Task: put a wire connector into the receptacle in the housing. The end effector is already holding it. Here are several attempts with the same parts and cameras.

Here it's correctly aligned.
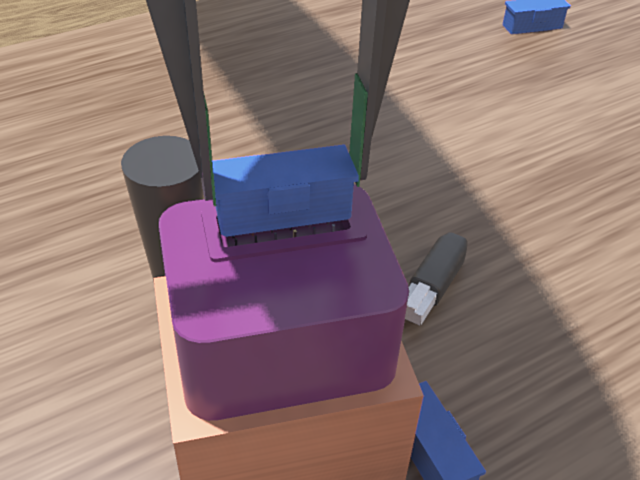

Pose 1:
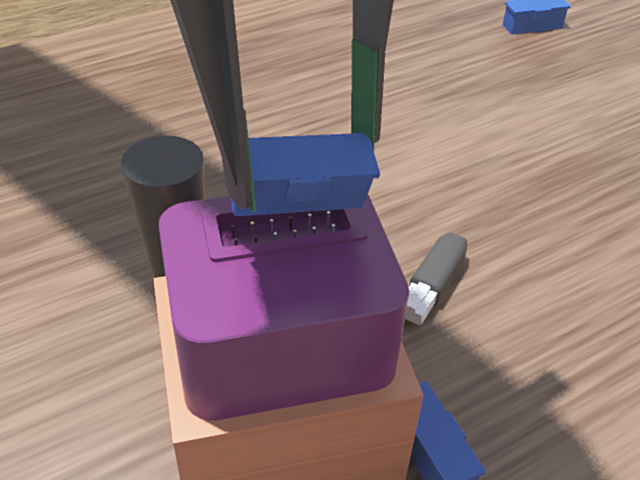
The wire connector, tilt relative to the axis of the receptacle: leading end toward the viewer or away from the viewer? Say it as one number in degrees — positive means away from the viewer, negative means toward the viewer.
+12
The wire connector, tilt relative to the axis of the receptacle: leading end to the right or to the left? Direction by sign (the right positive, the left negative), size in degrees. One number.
-8
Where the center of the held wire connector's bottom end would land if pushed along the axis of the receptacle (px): [295, 220]

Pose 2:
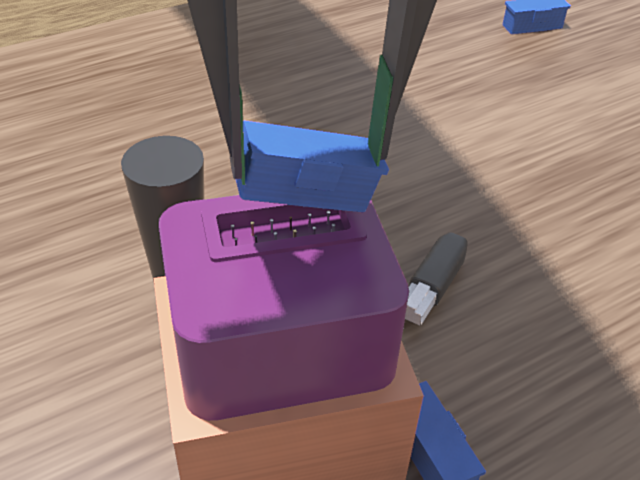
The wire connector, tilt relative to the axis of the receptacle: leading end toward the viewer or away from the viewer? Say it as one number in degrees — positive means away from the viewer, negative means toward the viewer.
-4
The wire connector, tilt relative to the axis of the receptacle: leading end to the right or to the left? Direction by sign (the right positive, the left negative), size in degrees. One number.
-16
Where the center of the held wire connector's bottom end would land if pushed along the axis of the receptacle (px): [299, 219]

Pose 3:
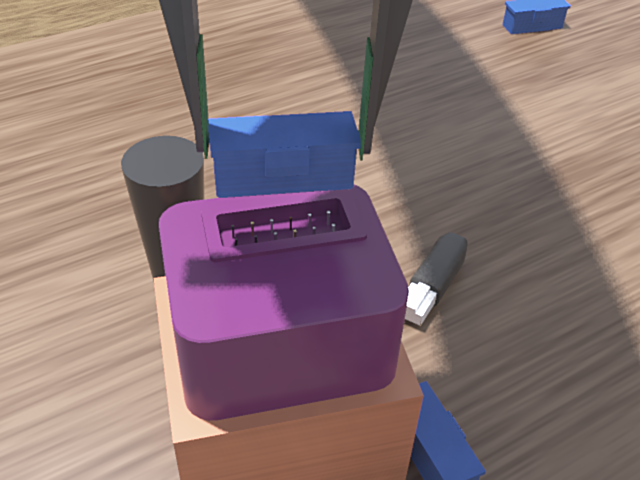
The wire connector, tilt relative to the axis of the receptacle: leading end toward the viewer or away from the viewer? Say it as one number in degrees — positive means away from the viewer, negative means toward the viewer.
0
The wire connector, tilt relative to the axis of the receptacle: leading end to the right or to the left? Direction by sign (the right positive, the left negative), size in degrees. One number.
-1
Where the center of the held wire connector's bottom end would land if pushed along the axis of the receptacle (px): [283, 221]

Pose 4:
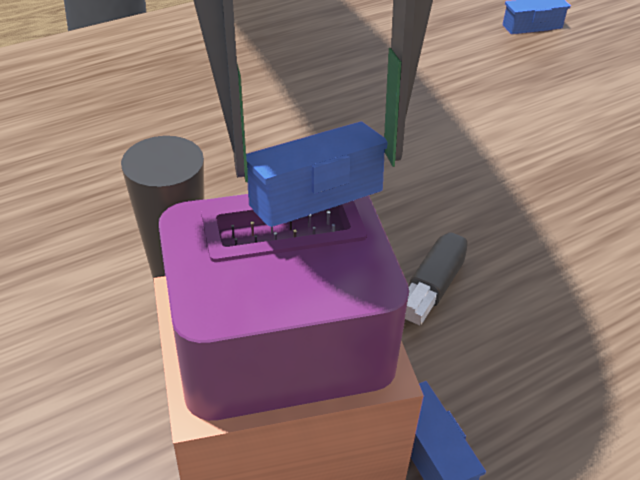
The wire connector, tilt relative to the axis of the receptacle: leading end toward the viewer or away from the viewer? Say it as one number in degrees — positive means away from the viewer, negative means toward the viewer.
-8
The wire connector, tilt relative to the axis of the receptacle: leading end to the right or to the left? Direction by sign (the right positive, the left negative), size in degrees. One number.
+2
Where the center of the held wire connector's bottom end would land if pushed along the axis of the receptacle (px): [316, 217]

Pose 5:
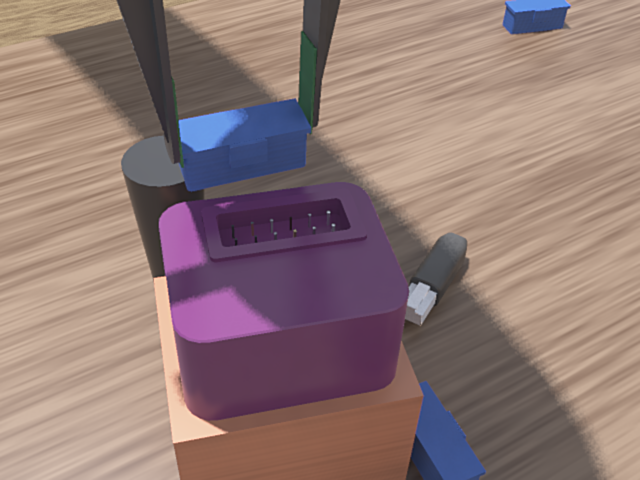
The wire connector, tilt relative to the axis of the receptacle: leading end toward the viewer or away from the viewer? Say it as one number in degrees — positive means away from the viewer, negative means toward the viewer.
+5
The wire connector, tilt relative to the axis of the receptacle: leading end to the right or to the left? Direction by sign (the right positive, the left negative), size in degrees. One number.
0
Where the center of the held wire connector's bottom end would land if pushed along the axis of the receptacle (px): [242, 170]

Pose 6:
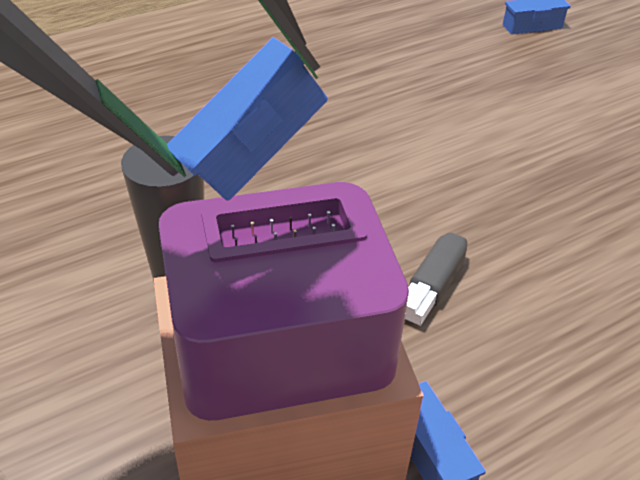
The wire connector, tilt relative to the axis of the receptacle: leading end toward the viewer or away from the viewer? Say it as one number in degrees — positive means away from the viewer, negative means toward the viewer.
+12
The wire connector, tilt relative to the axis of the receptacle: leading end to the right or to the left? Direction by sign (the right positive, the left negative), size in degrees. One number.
+30
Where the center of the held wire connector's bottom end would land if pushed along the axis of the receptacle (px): [267, 223]

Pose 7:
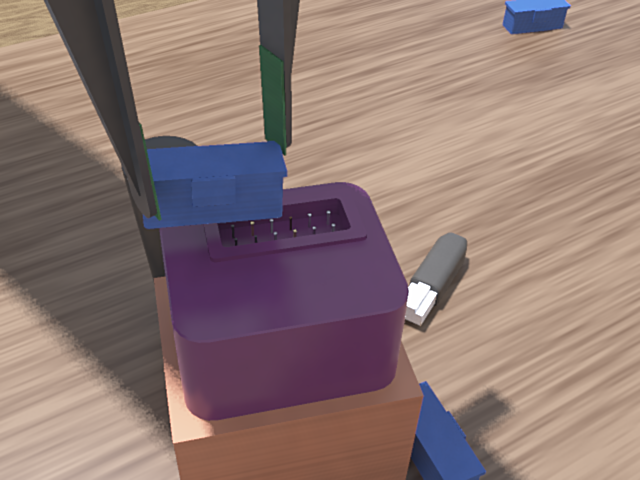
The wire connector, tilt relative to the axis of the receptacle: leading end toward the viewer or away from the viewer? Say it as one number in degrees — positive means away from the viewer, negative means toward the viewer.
-3
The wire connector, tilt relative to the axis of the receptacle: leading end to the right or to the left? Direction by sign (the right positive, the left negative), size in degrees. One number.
-2
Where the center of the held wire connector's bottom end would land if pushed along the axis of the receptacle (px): [214, 231]
